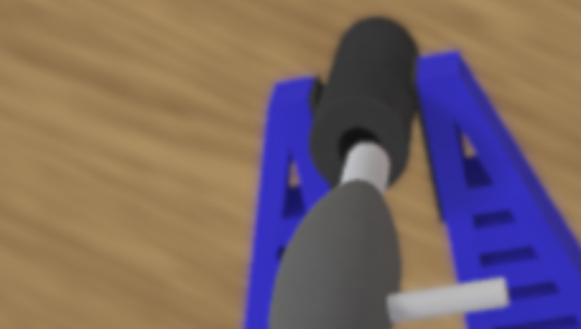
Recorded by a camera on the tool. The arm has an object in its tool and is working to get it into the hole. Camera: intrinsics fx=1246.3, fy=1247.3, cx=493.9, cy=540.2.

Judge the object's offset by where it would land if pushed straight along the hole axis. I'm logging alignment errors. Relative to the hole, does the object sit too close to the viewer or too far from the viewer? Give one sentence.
It sits too close to the viewer.
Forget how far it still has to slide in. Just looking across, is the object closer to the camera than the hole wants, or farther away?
closer
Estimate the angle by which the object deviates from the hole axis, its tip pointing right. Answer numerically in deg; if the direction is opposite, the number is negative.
1
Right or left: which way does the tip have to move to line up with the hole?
left
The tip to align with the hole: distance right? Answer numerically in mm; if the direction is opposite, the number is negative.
-1
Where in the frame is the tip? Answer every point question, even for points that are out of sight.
[368, 163]
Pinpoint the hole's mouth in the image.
[359, 148]
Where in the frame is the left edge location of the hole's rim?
[337, 142]
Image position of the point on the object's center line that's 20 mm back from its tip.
[345, 260]
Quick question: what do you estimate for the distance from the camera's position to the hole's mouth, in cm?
12.4 cm
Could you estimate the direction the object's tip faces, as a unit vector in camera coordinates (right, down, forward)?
[0.01, -0.60, 0.80]
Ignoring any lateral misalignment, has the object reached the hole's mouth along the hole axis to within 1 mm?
no
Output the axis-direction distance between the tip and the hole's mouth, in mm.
10
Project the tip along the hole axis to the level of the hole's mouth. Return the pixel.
[376, 124]
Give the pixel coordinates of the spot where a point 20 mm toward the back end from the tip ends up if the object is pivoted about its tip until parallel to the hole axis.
[349, 260]
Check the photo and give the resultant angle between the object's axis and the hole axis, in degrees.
1
